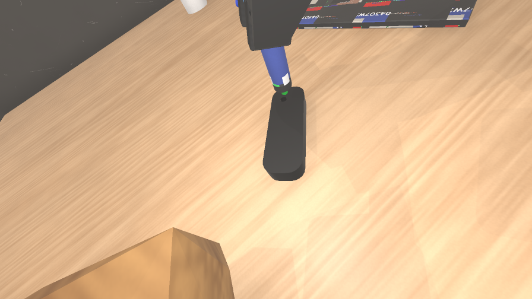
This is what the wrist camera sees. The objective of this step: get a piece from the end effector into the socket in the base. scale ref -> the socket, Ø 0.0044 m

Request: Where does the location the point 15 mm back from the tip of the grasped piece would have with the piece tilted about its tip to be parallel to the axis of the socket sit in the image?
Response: (278, 71)
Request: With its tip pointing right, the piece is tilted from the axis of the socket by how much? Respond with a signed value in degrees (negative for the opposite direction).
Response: -1
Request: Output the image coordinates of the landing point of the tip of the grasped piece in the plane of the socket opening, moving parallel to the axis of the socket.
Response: (287, 100)
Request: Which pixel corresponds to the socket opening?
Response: (283, 99)
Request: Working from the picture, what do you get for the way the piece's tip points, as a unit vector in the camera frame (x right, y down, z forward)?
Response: [0.28, 0.40, 0.87]
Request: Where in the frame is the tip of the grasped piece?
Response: (284, 92)
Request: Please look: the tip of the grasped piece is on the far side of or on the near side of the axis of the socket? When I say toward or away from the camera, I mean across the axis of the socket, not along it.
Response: Near side
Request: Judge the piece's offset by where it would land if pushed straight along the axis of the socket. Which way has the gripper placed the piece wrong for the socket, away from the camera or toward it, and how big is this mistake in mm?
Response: Toward the camera, 2.9 mm.
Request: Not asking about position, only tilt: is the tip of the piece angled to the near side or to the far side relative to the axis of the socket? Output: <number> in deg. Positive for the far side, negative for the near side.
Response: 8
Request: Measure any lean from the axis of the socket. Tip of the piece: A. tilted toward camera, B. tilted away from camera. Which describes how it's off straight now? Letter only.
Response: B
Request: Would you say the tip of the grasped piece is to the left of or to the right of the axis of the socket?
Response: Right
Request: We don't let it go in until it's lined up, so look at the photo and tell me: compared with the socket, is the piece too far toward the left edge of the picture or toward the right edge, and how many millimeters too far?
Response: Toward the right edge, 2.1 mm
